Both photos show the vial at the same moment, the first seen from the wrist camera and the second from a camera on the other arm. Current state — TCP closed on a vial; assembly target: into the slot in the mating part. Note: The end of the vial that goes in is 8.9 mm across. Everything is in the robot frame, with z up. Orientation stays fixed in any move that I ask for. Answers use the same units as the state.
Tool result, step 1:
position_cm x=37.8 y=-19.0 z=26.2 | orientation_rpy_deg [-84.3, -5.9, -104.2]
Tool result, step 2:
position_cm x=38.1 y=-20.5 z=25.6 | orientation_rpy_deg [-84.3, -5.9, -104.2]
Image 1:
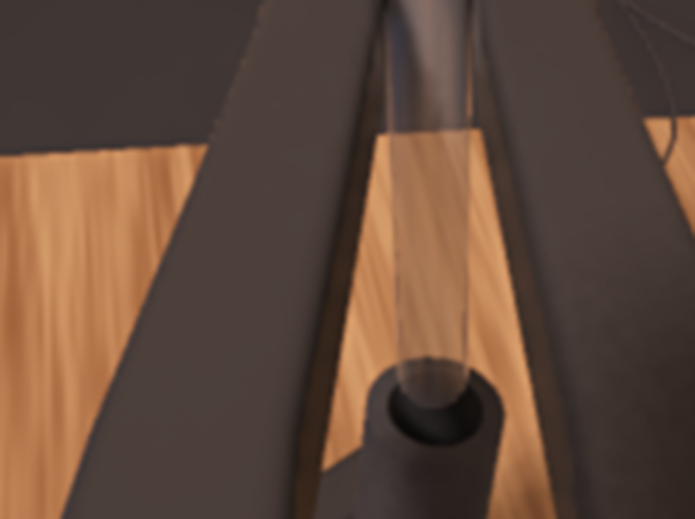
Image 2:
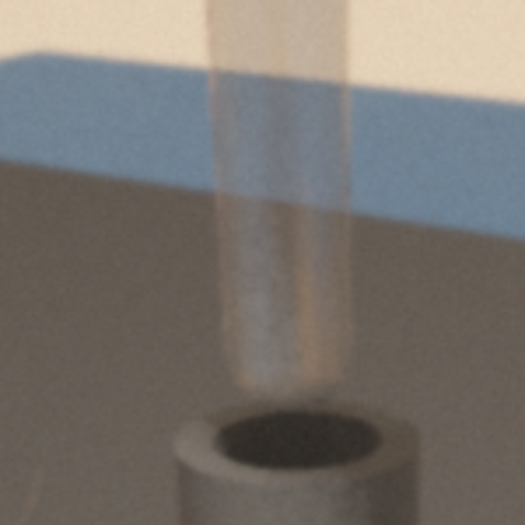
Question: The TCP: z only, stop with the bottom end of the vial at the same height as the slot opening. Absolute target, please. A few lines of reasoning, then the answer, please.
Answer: Now at x=38.1 y=-20.5 z=25.6
Move by x=0.0 y=0.0 z=-0.3
x: 38.1 + 0.0 = 38.1
y: -20.5 + 0.0 = -20.5
z: 25.6 - 0.3 = 25.3
Answer: x=38.1 y=-20.5 z=25.3

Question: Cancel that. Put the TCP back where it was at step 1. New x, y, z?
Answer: x=37.8 y=-19.0 z=26.2

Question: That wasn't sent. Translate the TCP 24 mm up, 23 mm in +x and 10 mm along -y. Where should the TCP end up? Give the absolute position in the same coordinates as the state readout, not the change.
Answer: x=40.4 y=-21.5 z=28.0
